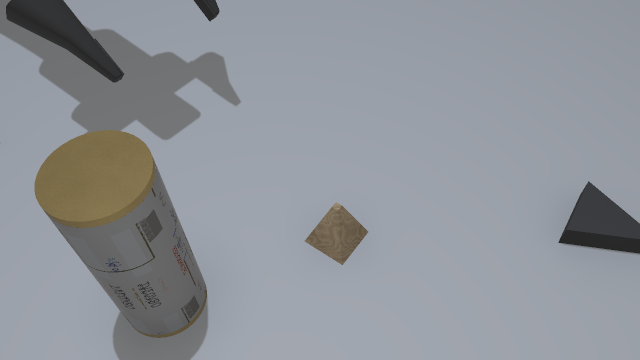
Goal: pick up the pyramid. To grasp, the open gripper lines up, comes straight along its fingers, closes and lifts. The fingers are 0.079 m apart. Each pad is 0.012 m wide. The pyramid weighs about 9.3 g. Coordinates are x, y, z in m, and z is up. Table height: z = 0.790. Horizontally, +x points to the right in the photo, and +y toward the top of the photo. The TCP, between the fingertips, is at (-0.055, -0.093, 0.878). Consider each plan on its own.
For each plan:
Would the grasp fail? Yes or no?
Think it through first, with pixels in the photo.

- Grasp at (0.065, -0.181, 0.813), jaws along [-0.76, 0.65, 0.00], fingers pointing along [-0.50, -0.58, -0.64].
Open fingertips: (302, 173) and (392, 234)
Their height above the table: 0.023 m
Way in: clear.
Between the pads: nothing. They close 0.003 m short of it.
Answer: Yes

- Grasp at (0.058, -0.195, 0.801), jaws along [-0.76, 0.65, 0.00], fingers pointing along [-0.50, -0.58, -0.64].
Open fingertips: (293, 200) and (382, 264)
Their height above the table: 0.011 m
Way in: clear.
The fingers overlap it by 0.017 m from their tips.
Width at the pads: 0.027 m
Once gripped, the pads press on it about 20° from head-on.
Weight: about 9.3 g
Center of mass: (336, 228)
The pads can hold that.
Answer: No

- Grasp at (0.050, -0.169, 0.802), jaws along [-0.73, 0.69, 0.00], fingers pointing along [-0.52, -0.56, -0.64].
Open fingertips: (284, 168) and (365, 229)
Their height above the table: 0.012 m
Way in: clear.
The fingers overlap it by 0.003 m from their tips.
They only catch its edge, so the first finger pushes it aside.
Answer: Yes
